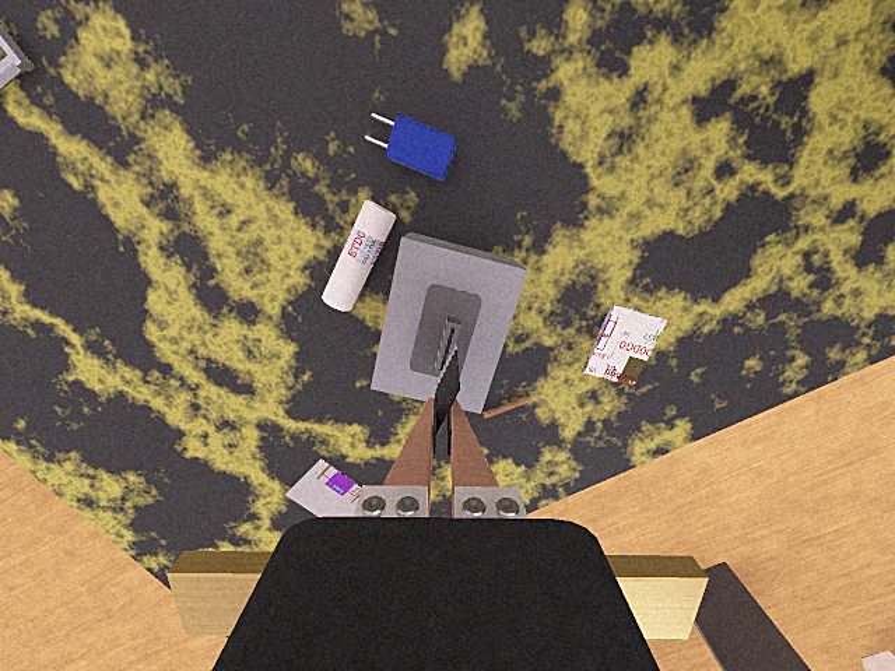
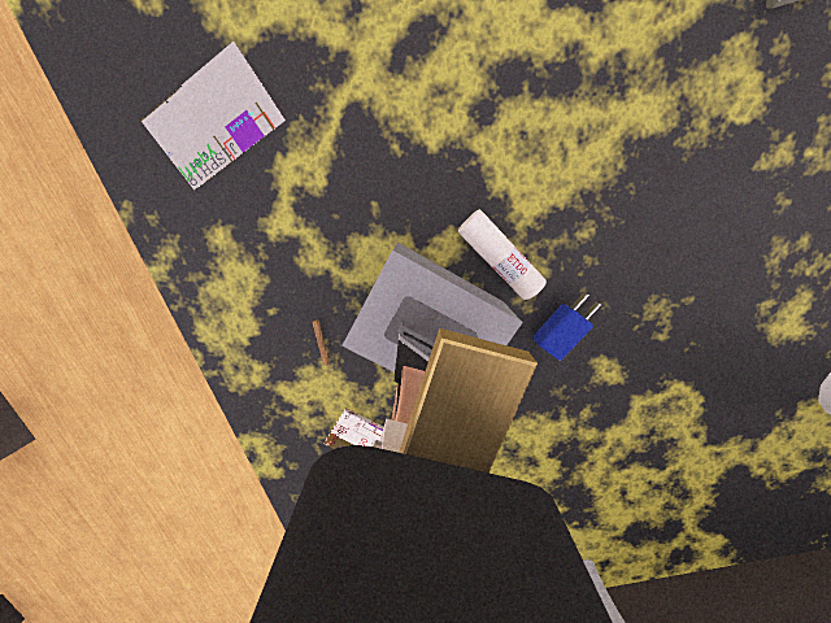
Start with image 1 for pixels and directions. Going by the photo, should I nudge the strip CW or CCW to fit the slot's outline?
Nudge it 10° CCW.

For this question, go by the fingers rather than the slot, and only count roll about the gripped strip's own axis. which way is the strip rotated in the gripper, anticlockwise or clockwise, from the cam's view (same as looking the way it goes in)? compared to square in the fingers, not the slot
clockwise

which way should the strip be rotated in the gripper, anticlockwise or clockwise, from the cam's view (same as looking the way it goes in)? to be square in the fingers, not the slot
anticlockwise

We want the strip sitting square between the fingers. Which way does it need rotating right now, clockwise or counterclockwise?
It needs rotating counterclockwise, by 23°.

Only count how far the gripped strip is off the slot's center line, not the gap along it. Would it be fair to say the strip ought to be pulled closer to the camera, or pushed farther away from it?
pulled
